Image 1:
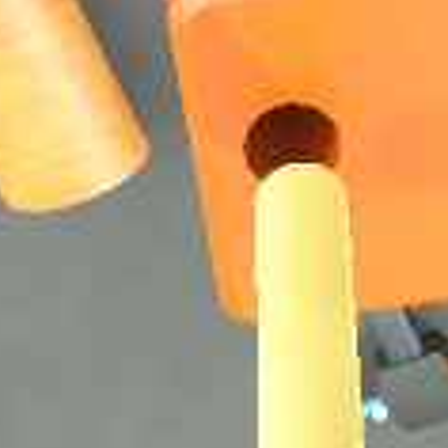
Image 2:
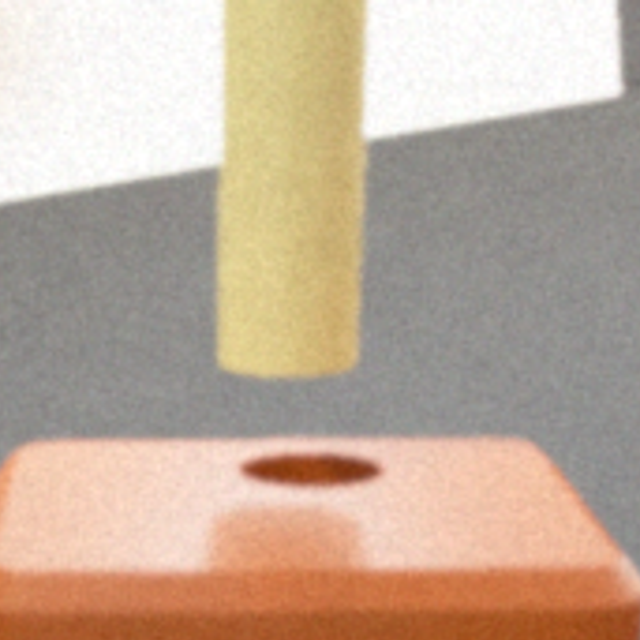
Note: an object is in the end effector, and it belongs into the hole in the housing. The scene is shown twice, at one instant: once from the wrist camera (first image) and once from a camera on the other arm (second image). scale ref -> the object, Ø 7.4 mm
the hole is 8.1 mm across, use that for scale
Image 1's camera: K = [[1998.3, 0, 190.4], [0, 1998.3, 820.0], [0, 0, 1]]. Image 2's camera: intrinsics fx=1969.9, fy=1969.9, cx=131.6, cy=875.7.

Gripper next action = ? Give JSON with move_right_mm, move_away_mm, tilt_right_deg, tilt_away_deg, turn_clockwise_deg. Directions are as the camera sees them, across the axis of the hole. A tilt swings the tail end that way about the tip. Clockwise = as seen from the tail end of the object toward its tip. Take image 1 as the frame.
{"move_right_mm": -0.6, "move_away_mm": -1.4, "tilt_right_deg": 0, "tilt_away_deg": 0, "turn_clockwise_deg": 0}
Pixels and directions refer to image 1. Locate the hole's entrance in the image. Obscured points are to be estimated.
[292, 148]
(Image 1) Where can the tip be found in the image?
[301, 203]
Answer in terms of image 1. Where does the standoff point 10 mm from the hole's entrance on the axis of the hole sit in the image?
[294, 216]
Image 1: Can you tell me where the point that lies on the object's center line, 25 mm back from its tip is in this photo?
[309, 394]
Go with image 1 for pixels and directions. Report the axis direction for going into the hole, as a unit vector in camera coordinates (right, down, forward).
[0.01, -0.76, 0.65]
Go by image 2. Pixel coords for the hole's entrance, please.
[310, 469]
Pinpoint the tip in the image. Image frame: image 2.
[287, 362]
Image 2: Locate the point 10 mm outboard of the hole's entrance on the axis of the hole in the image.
[316, 282]
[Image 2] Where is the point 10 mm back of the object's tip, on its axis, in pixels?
[291, 165]
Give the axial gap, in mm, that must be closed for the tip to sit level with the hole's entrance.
5.9 mm
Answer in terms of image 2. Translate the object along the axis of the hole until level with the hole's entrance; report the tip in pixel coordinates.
[284, 471]
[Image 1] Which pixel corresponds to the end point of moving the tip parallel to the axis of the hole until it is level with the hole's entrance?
[300, 163]
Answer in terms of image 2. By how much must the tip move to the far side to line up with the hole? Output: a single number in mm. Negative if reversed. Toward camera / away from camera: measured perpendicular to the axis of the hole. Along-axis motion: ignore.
0.6
